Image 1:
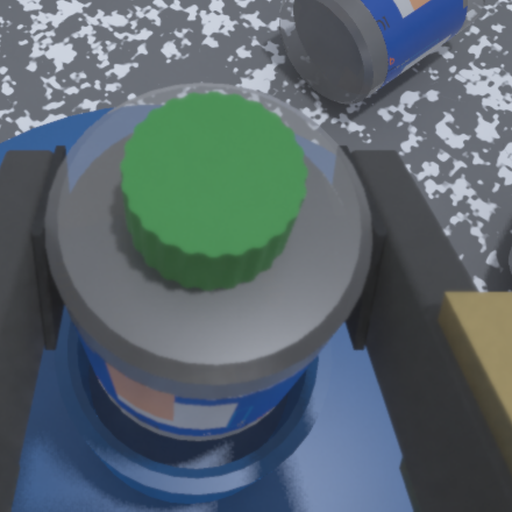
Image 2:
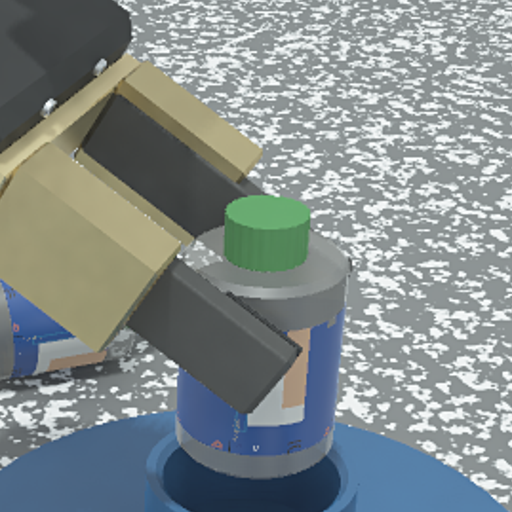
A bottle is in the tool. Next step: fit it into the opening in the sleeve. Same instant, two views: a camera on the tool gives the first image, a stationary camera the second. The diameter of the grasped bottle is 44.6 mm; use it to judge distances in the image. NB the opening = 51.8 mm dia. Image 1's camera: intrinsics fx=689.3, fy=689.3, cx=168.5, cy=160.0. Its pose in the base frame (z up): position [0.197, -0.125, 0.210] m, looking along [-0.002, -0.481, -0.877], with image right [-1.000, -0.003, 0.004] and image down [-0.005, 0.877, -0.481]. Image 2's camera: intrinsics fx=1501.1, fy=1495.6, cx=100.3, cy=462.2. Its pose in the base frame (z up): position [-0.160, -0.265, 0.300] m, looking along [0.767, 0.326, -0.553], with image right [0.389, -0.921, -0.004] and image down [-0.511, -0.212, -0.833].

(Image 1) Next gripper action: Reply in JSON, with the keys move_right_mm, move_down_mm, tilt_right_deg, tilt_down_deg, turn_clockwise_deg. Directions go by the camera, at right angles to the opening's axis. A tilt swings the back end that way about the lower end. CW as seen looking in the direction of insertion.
{"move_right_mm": 0.0, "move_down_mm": 0.0, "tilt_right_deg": 0, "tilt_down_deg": 0, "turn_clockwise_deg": 0}
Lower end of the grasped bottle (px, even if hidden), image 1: (194, 327)
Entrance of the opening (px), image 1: (192, 340)
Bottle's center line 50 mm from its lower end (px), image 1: (205, 235)
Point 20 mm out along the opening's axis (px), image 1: (196, 315)
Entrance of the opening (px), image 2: (251, 470)
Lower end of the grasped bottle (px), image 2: (253, 439)
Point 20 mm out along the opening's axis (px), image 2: (255, 412)
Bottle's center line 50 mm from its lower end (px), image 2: (263, 282)
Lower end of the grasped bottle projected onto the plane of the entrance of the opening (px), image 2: (251, 470)
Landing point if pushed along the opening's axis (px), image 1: (192, 340)
